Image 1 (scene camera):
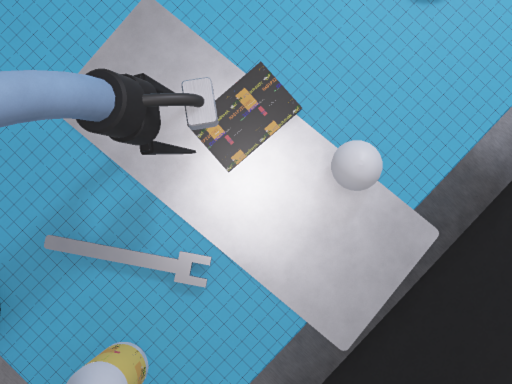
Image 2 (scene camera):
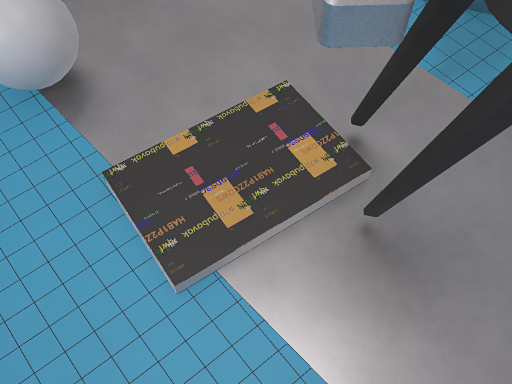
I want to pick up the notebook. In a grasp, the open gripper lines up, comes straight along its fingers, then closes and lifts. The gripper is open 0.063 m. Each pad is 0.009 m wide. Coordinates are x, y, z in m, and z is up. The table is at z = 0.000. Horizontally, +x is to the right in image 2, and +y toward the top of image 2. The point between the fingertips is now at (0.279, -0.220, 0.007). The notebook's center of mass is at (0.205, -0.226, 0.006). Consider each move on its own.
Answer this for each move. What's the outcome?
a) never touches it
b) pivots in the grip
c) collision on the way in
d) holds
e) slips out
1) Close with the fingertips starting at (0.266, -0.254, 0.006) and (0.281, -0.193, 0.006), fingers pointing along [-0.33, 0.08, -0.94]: e
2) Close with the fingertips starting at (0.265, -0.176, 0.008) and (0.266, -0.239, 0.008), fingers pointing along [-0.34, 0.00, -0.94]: e
